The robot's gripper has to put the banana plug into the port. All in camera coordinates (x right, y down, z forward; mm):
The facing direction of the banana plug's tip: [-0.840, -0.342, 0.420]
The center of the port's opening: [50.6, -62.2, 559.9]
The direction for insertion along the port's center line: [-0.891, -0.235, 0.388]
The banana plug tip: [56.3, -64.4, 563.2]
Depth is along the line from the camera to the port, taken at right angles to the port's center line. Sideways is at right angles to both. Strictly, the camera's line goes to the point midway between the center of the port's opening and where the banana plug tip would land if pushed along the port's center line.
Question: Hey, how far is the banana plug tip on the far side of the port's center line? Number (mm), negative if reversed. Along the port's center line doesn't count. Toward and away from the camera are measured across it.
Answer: 5.4

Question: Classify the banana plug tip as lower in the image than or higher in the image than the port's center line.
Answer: higher

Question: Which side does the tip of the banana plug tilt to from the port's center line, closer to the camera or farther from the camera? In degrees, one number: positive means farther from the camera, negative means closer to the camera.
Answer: 3

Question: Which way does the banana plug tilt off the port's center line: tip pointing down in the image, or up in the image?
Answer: up
